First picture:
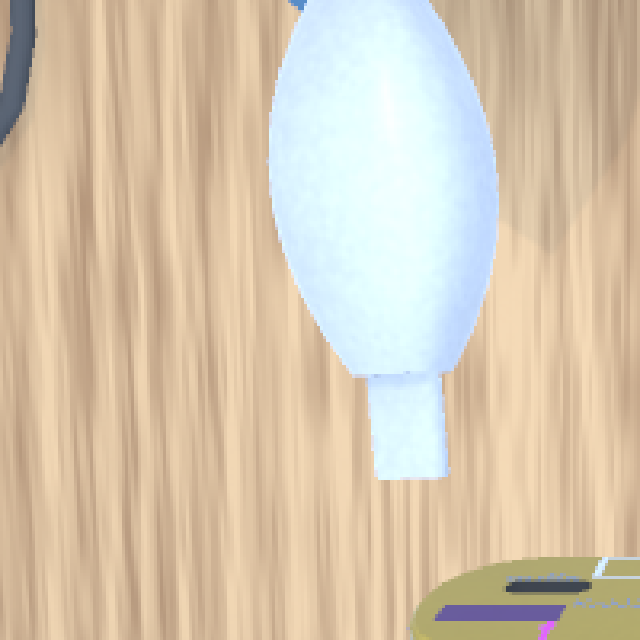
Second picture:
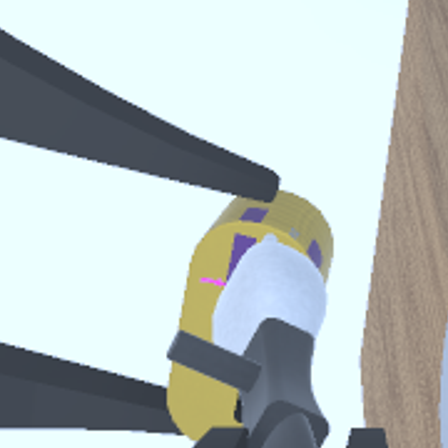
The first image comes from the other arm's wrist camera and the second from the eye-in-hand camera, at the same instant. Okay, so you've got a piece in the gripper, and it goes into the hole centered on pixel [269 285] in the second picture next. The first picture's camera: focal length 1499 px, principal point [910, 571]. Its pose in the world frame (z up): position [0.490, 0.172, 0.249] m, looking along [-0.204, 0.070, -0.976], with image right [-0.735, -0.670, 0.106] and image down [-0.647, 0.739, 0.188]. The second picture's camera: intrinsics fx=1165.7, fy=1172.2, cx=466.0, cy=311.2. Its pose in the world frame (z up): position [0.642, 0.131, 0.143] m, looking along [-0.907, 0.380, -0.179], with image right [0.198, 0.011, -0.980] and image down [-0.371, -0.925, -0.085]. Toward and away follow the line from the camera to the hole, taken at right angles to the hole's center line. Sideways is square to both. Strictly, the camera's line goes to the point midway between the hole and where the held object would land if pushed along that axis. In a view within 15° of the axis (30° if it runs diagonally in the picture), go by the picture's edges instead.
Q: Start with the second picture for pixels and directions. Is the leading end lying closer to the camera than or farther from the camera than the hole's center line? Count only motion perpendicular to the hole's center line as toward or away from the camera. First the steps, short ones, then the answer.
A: The second picture: leading end at [263, 251], hole at [269, 285]
The first picture: leading end at [412, 477], hole at [548, 586]
Let g be the gap along the axis, d the offset away from the second picture's camera, and s the offset to the right in the second picture
s ≈ -3.1 mm
In the second picture it looks -3.6 mm out along the axis: 0.43 g + 0.9 d + 0.02 s = -3.6
In the first picture it looks 8.4 mm out along the axis: 0.93 g - 0.19 d + 0.31 s = 8.4
Solving: g = 8.4 mm, d = -8.0 mm
Final answer: closer
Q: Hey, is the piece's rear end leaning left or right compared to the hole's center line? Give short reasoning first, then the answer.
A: Leading end at [263, 251]
50 mm back along its center line: [281, 438]
If it were straight, that would be at [150, 435]
The difference has a component of 113.7 px right
At about 10.67 px/mm, that's 113.7 / 10.67 = 10.7 mm
Its rear end leans asin(10.7 / 50) = 12° that way, so its leading end points left
Final answer: right
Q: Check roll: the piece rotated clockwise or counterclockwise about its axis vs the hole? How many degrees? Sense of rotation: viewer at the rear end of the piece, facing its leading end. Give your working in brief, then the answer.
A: Across its leading end, its midline runs from [257, 248] to [270, 254]
Matched to the hole, that would run from [256, 249] to [270, 252]
So it's rolled about 16° clockwise
Final answer: clockwise, 16 deg
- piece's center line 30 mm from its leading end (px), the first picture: [371, 31]
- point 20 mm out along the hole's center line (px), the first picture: [521, 311]
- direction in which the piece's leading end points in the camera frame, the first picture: [0.05, 0.99, 0.14]
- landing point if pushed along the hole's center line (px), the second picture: [276, 230]
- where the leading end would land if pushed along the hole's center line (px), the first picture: [427, 590]
